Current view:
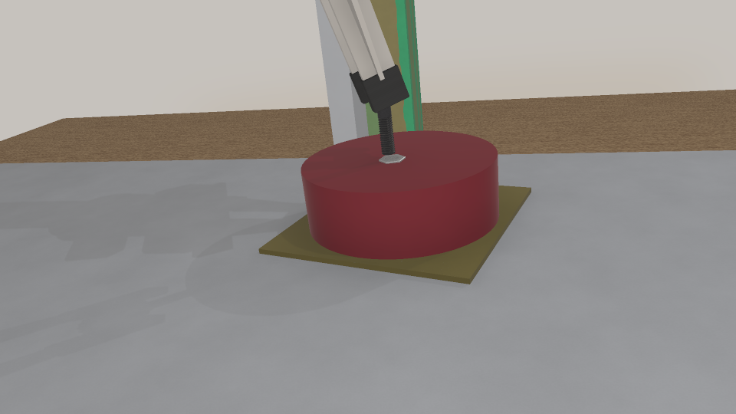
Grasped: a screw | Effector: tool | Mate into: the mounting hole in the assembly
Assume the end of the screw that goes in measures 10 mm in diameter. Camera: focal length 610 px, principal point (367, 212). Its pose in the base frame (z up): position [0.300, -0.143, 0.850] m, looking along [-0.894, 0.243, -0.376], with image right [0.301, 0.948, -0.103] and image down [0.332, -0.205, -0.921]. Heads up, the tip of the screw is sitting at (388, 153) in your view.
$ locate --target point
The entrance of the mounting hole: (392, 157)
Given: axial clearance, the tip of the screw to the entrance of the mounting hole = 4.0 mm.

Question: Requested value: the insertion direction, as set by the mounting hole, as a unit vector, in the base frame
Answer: [0.00, 0.00, -1.00]

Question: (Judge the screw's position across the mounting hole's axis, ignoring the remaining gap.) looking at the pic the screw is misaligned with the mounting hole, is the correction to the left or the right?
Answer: to the right

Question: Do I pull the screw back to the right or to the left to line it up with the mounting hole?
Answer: right

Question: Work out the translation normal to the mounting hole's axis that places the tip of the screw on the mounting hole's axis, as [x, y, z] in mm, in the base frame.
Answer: [0.0, 2.2, 0.0]

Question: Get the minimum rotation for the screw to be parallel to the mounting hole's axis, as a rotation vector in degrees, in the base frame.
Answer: [-1, 0, 0]

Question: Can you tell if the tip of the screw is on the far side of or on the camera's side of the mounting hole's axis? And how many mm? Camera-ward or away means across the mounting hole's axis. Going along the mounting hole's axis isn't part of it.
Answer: Can't tell exactly from this view: probably between 3.0 mm to the camera's side and 7.0 mm to the far side. A closer look or another angle would help.

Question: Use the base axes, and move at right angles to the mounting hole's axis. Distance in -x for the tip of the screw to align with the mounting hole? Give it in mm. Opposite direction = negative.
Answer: 0.0
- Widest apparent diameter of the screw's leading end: 14 px
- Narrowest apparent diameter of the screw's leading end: 4 px
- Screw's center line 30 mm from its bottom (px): (384, 111)
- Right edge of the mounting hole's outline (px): (399, 157)
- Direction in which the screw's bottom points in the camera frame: [0.11, 0.92, 0.38]
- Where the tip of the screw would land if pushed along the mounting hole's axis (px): (389, 158)
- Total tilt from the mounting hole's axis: 0.7 degrees
